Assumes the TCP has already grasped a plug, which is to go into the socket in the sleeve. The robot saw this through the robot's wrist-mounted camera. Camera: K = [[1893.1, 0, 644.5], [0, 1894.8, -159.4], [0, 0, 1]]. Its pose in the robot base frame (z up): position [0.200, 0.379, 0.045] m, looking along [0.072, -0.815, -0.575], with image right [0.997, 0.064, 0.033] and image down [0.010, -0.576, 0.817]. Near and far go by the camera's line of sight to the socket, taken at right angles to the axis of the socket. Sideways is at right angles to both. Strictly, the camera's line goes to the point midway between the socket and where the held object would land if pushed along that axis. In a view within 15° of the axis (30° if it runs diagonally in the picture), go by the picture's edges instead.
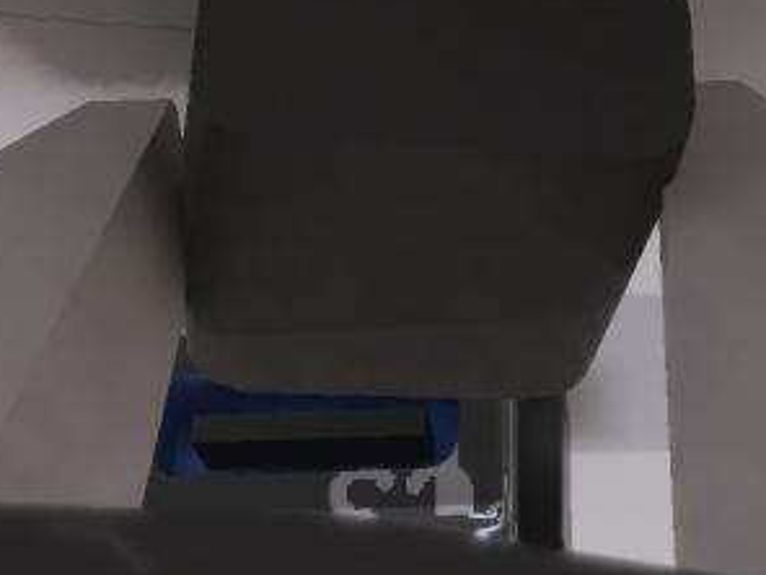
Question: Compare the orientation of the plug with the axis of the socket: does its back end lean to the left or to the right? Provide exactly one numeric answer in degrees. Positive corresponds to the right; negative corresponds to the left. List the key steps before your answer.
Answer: Tip at (385, 348)
30 mm back along its center line: (441, 86)
If it were straight, that would be at (298, 86)
The difference has a component of 131.8 px to the right
At about 24.75 px/mm, that's 131.8 / 24.75 = 5.3 mm
Its back end leans asin(5.3 / 30) = 10° that way, so its tip points to the left
So: +10

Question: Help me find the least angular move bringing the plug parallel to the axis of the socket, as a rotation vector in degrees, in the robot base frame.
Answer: [0, 0, 11]

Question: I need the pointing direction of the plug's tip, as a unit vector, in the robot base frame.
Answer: [-0.12, -0.99, 0.00]

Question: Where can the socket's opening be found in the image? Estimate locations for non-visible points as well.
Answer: (306, 420)

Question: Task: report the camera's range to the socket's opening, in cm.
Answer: 11.7 cm

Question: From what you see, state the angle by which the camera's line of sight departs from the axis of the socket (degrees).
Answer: 21°

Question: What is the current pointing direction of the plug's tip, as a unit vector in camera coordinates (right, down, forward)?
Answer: [-0.19, 0.57, 0.80]

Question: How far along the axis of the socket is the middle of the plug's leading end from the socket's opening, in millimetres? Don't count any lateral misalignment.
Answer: 11.1 mm

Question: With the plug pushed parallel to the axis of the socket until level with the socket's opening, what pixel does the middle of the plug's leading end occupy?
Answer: (407, 416)
